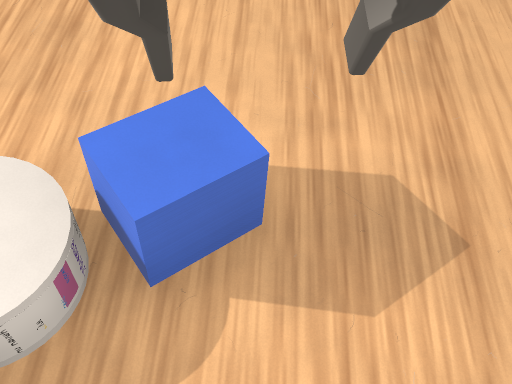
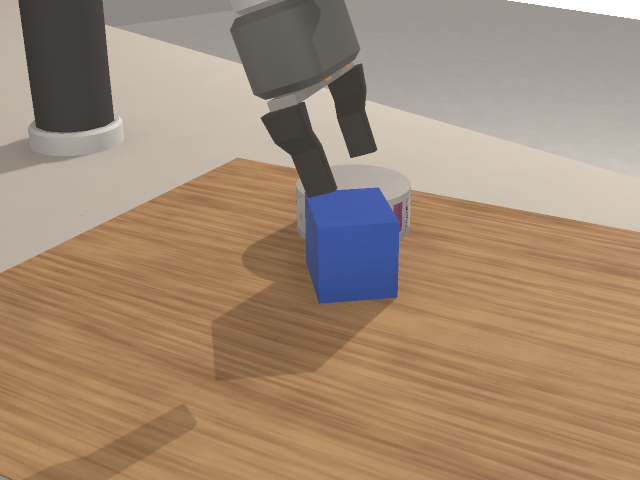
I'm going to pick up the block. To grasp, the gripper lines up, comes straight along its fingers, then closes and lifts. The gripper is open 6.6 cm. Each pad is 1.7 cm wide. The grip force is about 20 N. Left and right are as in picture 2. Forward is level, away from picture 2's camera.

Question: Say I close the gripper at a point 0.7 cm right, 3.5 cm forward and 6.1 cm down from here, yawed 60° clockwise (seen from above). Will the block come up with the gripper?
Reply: Yes
